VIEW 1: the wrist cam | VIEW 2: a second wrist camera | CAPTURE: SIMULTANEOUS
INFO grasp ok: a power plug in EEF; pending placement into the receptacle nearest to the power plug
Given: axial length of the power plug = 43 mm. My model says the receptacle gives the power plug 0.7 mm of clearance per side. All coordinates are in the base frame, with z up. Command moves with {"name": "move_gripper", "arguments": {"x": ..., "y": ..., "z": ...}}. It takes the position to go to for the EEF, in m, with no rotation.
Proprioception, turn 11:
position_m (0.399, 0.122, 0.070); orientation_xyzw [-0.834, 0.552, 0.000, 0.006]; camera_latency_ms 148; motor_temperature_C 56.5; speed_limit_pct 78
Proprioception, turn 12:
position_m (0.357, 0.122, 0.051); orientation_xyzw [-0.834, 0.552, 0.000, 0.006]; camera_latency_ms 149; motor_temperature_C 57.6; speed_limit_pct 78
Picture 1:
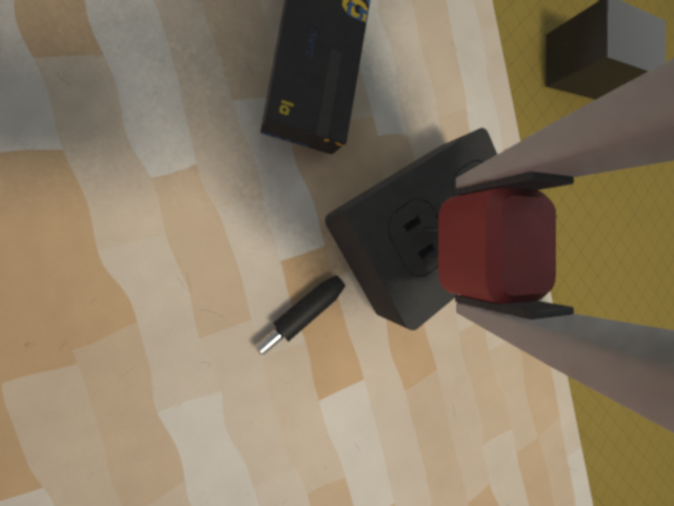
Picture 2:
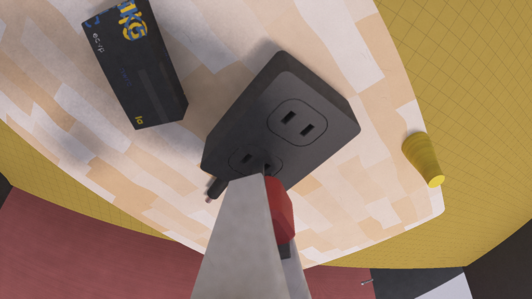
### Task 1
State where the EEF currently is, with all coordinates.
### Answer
(0.357, 0.122, 0.051)

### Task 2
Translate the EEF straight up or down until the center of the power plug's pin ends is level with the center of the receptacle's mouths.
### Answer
{"name": "move_gripper", "arguments": {"x": 0.357, "y": 0.122, "z": 0.049}}

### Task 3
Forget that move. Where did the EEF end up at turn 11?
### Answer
(0.399, 0.122, 0.070)
